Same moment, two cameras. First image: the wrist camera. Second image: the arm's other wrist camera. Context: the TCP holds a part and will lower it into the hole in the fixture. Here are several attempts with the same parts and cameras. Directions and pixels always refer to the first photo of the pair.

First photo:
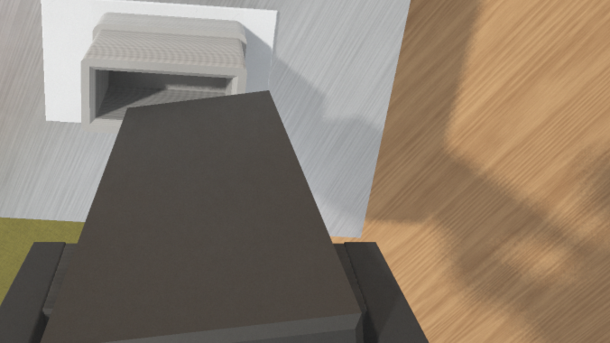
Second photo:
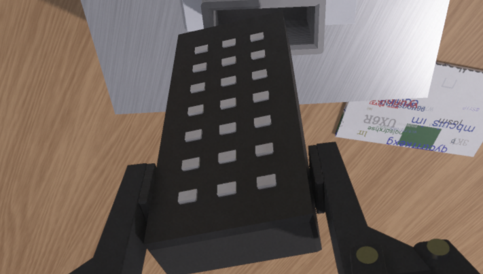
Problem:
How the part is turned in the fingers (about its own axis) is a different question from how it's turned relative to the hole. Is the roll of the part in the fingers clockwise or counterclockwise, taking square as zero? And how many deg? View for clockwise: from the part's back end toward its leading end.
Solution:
counterclockwise, 7°
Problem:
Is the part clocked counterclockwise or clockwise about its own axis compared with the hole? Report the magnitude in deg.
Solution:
counterclockwise, 11°
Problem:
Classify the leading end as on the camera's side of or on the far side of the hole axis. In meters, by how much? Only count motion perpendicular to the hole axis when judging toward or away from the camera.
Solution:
far side, 0.0011 m

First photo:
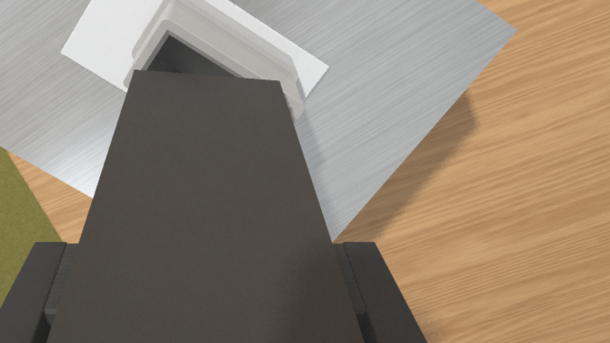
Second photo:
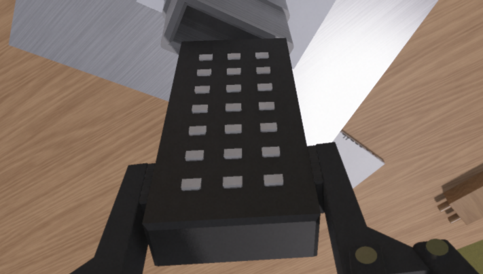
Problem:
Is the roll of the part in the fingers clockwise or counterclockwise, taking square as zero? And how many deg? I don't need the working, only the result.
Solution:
clockwise, 5°
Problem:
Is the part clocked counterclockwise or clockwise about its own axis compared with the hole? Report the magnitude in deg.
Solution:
counterclockwise, 28°
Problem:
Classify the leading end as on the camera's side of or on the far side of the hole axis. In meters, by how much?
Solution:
camera's side, 0.0016 m
